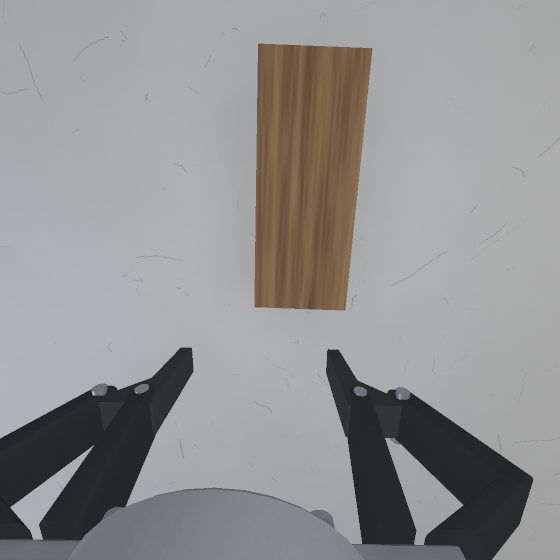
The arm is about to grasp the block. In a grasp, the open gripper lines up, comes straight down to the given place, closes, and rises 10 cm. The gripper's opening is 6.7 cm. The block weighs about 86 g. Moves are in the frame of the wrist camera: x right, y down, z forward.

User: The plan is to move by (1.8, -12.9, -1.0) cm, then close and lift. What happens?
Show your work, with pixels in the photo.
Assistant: Open fingertips: (224, 87) and (369, 89)
Their height above the table: 1.4 cm
Way in: clear.
The fingers overlap it by 1.5 cm from their tips.
Width at the pads: 4.5 cm
Once gripped, the pads press on it head-on.
Weight: about 86 g
Center of mass: (303, 195), 4.7 cm horizontally from the middle of where it's gripped
The pads can hold that.
Answer: It's held firmly, and lifts cleanly.

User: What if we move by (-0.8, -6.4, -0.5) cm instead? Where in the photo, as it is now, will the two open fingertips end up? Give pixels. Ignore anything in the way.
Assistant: (172, 229) and (312, 230)

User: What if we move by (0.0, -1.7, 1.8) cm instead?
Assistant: (203, 320) and (320, 322)

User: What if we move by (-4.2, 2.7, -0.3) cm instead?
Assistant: (104, 417) and (241, 419)
